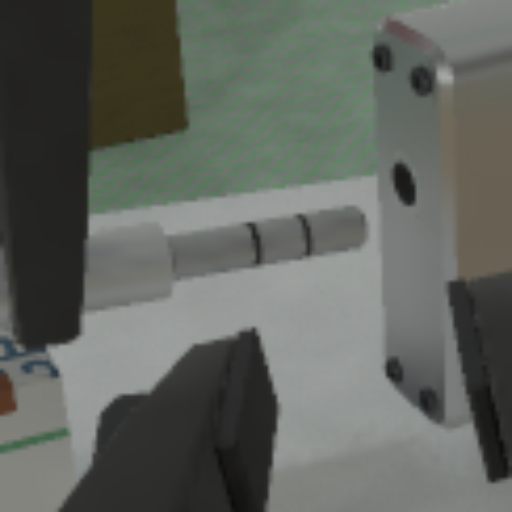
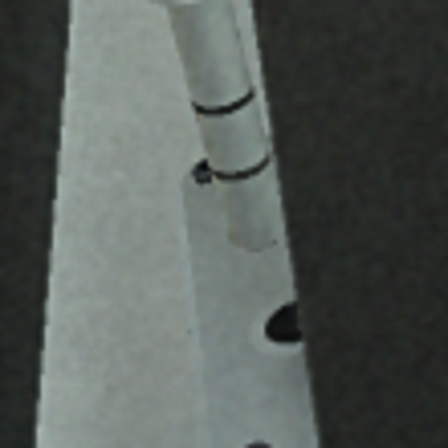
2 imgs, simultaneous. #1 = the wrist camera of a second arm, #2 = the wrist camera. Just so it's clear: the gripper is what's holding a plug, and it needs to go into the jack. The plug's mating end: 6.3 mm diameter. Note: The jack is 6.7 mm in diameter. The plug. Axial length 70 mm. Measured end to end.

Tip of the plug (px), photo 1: (361, 226)

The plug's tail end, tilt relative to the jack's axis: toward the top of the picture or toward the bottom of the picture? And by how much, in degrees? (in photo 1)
Up, 6°

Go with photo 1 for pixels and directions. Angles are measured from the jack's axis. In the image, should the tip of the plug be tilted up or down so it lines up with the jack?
up
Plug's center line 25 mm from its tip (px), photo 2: (203, 22)
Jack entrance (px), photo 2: (295, 322)
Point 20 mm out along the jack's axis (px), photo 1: (281, 218)
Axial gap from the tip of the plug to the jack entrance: 7.7 mm
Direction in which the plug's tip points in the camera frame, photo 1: [0.91, -0.17, 0.38]
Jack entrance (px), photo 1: (404, 184)
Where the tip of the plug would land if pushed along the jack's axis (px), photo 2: (283, 299)

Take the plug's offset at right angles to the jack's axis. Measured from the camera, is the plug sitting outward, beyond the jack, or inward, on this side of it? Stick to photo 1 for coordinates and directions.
Outward

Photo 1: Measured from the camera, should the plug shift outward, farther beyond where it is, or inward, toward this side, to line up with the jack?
Inward
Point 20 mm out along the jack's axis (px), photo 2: (230, 152)
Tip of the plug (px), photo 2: (259, 236)
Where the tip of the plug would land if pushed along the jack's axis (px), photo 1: (407, 212)

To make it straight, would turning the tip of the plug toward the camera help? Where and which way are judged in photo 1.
No

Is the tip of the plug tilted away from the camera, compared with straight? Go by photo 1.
No

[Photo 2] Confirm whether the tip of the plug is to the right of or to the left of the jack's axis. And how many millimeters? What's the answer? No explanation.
Left, 0.3 mm

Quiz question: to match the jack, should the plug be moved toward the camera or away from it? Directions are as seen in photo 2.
Toward it
